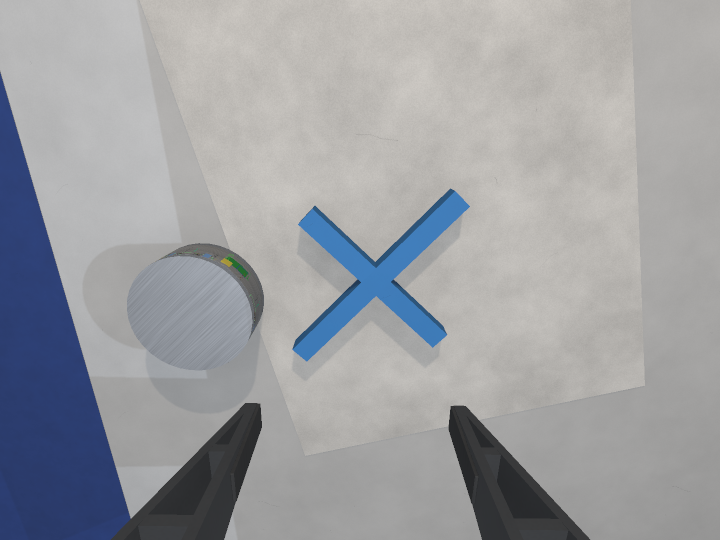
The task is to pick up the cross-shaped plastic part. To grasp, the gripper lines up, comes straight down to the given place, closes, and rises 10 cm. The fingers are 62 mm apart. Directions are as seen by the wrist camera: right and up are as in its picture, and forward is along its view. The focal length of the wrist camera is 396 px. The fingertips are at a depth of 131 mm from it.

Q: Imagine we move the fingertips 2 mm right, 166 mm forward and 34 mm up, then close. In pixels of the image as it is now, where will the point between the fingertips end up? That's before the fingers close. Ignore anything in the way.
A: (360, 289)

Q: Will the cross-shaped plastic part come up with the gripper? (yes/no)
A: no

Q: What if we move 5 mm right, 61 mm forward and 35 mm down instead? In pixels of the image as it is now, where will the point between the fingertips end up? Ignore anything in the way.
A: (367, 442)

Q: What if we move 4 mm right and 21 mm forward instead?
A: (367, 395)

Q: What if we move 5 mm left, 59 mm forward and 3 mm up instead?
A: (347, 365)
